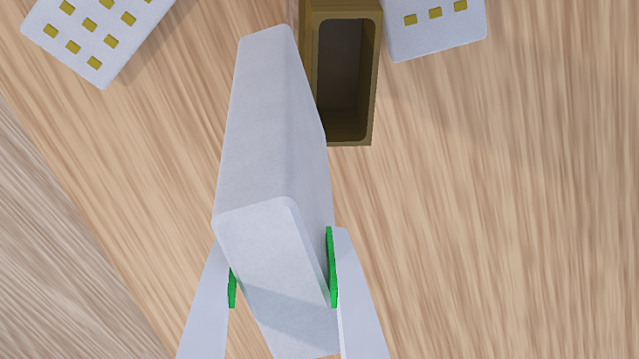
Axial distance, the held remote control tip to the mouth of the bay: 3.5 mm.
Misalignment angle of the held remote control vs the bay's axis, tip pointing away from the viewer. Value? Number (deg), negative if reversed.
2
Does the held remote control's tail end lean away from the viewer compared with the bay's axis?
no
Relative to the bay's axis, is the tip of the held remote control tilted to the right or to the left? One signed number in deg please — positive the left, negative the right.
-2
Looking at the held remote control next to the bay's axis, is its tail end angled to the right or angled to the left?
left
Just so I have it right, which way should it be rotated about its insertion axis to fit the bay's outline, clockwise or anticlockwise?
Clockwise
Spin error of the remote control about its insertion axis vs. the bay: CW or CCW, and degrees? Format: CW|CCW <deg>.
CCW 18
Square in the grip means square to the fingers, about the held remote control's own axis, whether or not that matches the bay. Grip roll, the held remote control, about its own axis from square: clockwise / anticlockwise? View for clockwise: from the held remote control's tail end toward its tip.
anticlockwise
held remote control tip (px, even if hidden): (283, 90)
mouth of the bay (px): (343, 83)
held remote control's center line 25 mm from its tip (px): (283, 126)
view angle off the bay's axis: 25°
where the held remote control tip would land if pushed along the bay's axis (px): (283, 85)
